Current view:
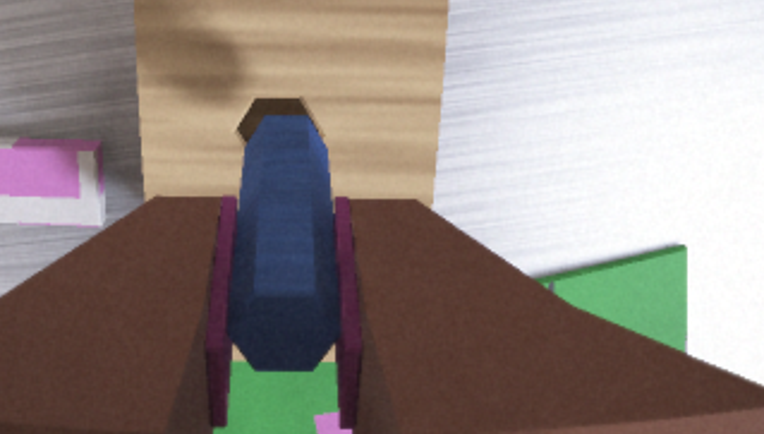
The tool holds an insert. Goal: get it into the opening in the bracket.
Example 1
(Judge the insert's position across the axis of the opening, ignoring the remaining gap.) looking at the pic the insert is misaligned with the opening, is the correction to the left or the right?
to the left

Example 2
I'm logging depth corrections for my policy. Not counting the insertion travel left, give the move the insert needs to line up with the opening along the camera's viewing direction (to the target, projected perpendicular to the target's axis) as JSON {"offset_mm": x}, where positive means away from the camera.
{"offset_mm": 4.0}
